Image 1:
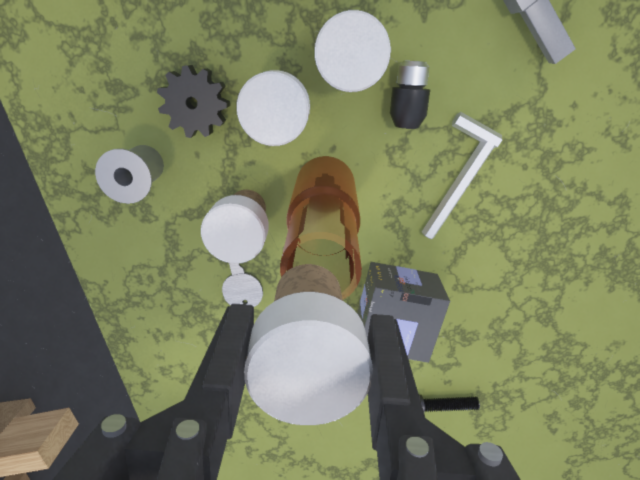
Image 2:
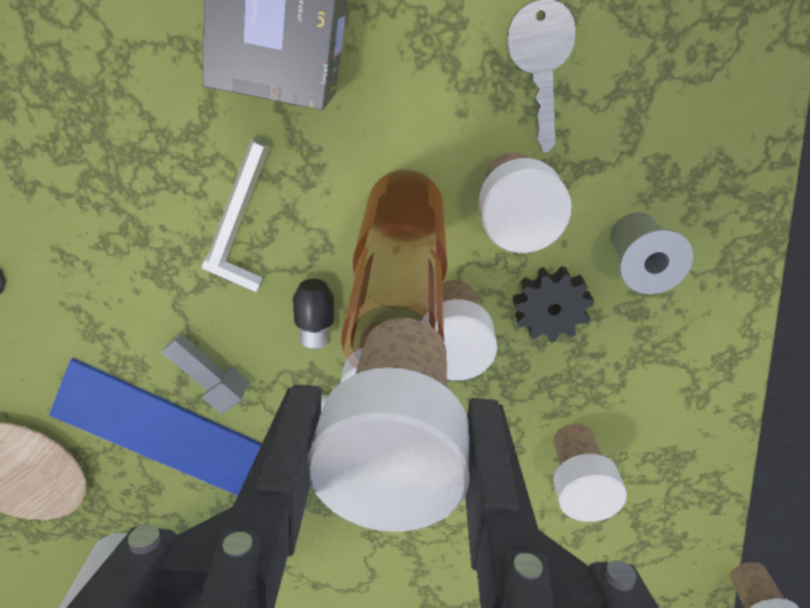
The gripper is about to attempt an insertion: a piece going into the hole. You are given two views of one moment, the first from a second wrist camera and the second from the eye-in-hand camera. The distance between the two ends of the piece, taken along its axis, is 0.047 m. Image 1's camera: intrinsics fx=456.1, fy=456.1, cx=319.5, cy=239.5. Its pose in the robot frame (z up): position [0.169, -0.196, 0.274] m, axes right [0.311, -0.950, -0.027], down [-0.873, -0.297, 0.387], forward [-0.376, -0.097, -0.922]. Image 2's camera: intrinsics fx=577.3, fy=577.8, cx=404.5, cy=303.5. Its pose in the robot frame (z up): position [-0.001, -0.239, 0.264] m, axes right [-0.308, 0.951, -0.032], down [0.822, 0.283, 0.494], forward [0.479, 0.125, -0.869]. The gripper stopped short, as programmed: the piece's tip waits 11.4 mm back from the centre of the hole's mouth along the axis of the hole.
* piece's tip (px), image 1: x=308, y=293
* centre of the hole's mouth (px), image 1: x=320, y=269
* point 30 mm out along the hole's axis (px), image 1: x=318, y=311
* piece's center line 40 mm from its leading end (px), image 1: x=308, y=362
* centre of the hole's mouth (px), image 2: x=392, y=342
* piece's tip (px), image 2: x=405, y=353
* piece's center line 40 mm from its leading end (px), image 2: x=390, y=456
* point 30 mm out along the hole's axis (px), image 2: x=386, y=406
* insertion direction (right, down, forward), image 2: [0.03, -0.49, 0.87]
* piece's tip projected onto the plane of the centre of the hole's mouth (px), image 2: x=406, y=331
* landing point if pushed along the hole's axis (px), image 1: x=309, y=278
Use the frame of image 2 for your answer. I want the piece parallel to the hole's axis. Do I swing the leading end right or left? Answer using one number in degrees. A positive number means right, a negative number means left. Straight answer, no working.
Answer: -3
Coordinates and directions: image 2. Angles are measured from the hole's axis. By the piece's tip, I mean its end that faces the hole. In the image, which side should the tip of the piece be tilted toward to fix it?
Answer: Left
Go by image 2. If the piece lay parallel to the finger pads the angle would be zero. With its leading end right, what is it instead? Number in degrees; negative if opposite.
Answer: 3
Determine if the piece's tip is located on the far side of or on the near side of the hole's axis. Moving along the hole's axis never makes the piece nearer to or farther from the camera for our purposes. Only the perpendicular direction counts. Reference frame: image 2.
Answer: near side
